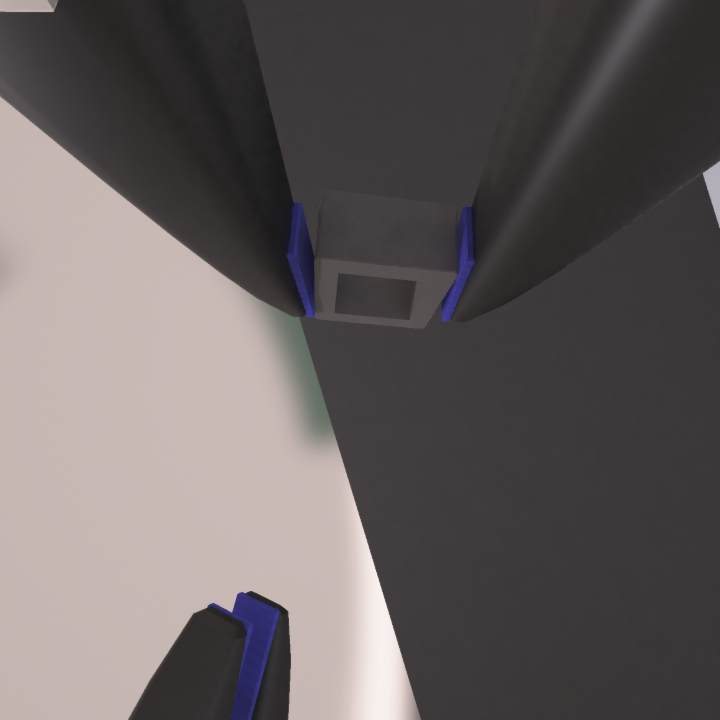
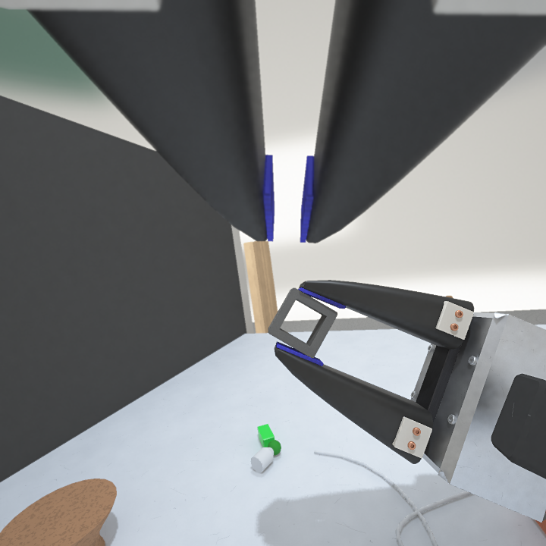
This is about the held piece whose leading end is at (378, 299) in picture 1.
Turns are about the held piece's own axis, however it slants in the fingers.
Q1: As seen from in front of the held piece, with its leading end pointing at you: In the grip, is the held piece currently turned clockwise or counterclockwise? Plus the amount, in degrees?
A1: 7° clockwise
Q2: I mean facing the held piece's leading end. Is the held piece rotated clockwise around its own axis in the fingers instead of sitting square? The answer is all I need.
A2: Yes
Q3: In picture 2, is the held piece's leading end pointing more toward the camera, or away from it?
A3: Toward
